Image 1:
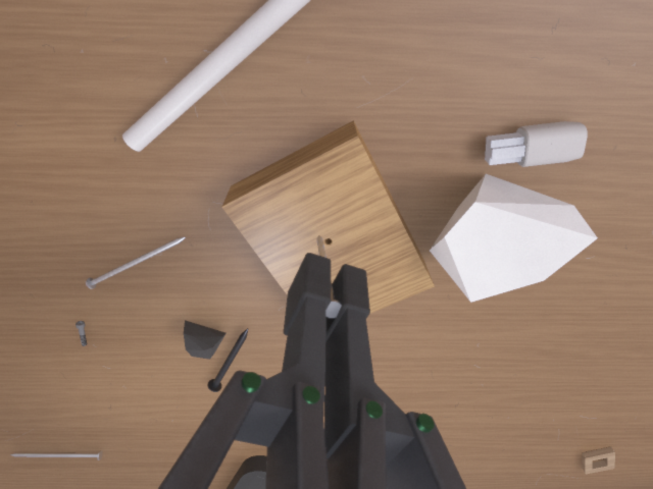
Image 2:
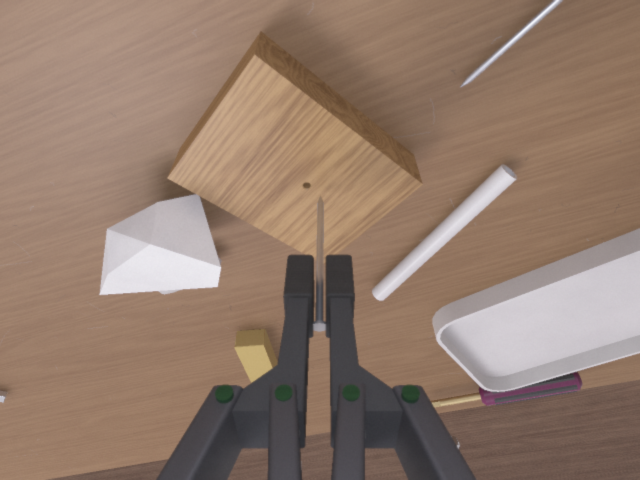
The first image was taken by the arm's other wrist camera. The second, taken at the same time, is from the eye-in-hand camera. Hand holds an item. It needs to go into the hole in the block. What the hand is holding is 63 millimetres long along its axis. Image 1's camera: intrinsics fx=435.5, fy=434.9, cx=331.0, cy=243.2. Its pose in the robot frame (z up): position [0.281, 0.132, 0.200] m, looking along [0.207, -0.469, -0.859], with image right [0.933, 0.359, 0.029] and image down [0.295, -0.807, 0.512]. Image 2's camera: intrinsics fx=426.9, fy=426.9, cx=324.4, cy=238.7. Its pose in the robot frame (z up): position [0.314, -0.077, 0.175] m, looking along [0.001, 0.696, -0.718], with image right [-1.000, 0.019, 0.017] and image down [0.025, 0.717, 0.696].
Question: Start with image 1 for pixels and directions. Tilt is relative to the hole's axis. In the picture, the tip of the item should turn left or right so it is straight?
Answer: right
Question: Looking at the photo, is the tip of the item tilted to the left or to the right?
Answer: To the left.
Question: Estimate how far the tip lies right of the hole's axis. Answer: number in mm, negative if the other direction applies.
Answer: -4.2
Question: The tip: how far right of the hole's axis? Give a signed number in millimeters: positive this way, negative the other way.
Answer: -4.2
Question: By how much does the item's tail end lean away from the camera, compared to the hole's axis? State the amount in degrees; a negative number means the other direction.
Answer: -7
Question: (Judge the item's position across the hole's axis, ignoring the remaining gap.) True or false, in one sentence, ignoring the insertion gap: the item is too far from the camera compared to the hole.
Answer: False, it is not too far from the camera.
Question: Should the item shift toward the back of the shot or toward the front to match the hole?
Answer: Toward the back
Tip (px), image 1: (319, 235)
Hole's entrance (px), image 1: (328, 242)
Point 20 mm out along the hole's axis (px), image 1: (329, 265)
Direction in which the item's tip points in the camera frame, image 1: [-0.10, -0.40, 0.91]
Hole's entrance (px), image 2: (306, 186)
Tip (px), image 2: (320, 196)
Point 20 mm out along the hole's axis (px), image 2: (306, 216)
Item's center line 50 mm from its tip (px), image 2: (319, 294)
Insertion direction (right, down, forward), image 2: [-0.02, -0.70, 0.72]
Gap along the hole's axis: 3.0 mm
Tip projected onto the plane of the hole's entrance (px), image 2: (320, 191)
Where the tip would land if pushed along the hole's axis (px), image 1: (319, 232)
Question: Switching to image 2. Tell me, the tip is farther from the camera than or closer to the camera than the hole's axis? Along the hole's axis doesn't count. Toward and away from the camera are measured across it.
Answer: Farther
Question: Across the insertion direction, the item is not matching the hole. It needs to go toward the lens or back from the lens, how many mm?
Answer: Toward the lens, 3.1 mm.
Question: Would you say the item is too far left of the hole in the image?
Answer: No
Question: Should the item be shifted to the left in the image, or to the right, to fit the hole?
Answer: It should be shifted to the left.
